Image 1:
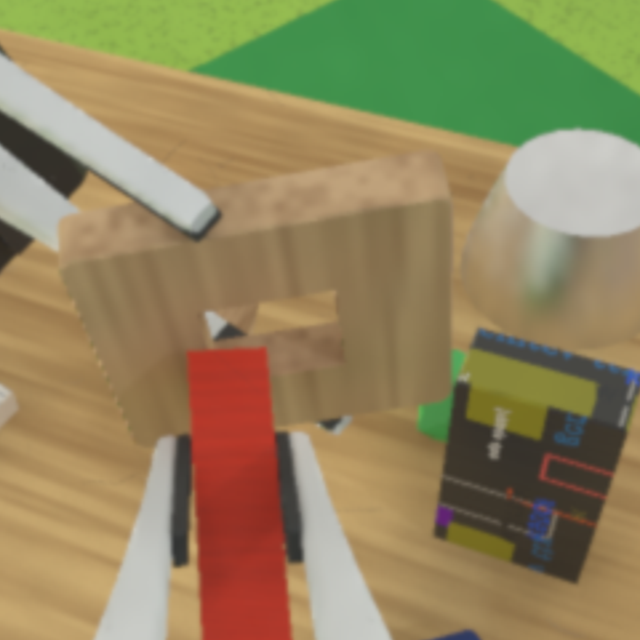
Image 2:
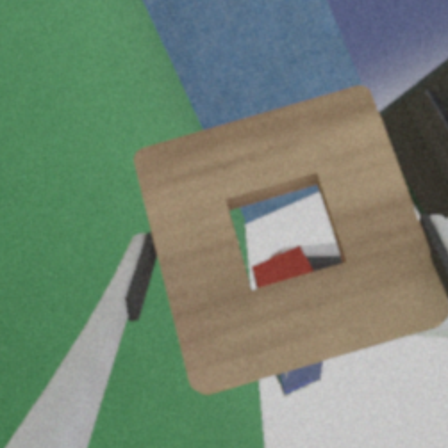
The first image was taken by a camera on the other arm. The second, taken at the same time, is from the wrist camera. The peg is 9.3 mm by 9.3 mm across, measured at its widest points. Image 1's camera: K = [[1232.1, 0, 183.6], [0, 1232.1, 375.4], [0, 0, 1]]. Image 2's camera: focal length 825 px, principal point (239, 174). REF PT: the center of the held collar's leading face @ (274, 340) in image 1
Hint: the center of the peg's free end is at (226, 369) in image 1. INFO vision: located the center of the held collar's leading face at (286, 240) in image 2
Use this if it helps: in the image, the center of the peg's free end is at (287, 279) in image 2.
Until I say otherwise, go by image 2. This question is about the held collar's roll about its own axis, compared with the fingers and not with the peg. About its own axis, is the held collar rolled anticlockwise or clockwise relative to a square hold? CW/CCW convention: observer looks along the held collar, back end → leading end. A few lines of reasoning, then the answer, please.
Across its leading end, its midline runs from (167, 275) to (404, 205)
Square in the fingers, that would run from (163, 248) to (411, 231)
So it's rolled about 13° anticlockwise
Answer: Anticlockwise

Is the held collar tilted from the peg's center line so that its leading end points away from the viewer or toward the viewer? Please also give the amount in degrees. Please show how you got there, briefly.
If it were straight, the held collar would be seen about 17° from end-on
It's seen about 15° from end-on
Its back end leans 17 - 15 = 2° toward the viewer, so its leading end points away from the viewer
Answer: 2° away

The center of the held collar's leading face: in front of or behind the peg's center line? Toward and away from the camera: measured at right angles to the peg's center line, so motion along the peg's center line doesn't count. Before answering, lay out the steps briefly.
Image 2: leading end at (286, 240), peg at (287, 279)
Image 1: leading end at (274, 340), peg at (226, 369)
Let g be the gap along the axis, d the offset away from image 2's camera, and s the offset to the right in image 2
s ≈ 0.4 mm
In image 2 it looks 6.6 mm out along the axis: 0.25 g + 0.97 d - 0.01 s = 6.6
In image 1 it looks 3.1 mm out along the axis: 0.86 g + 0.16 d + 0.49 s = 3.1
Solving: g = 2.2 mm, d = 6.2 mm
Answer: Behind

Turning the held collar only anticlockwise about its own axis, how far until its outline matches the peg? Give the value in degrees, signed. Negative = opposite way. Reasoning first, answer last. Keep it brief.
Across its leading end, its midline runs from (167, 275) to (404, 205)
Matched to the peg, that would run from (172, 291) to (397, 189)
So it's rolled about 8° clockwise
Answer: 8

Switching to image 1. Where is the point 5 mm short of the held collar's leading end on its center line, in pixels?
(269, 306)

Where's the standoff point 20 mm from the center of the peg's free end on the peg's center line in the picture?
(217, 235)

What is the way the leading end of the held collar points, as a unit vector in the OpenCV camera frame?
[0.08, 0.84, -0.54]

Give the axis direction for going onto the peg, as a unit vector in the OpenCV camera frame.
[0.04, 0.86, -0.51]

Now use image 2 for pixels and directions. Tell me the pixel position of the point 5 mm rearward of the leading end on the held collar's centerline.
(285, 232)

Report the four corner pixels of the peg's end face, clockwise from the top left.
(251, 266), (300, 244), (323, 292), (273, 315)

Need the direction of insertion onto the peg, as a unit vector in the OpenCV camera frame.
[0.07, 0.37, 0.93]

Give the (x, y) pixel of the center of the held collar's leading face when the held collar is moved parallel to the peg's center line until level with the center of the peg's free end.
(286, 244)

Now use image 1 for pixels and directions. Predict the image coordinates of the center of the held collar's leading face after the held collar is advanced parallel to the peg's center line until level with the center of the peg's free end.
(275, 355)

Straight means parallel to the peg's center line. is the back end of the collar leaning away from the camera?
yes
